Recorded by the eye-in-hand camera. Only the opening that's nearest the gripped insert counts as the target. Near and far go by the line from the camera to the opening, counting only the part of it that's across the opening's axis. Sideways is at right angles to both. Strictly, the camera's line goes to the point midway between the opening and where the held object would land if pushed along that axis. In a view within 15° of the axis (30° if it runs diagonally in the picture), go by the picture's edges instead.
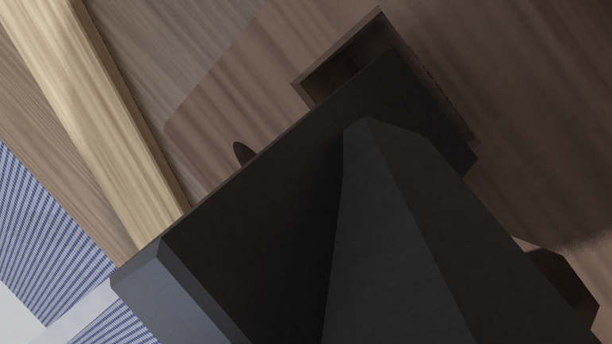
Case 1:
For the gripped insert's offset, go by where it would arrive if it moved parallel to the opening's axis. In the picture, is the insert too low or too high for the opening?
It's too low in the picture.
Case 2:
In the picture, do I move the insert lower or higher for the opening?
Move it higher in the picture.
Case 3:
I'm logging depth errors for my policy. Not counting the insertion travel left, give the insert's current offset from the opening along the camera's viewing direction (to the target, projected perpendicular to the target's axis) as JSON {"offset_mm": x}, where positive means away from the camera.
{"offset_mm": -2.0}
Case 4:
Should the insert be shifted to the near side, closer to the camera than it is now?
No
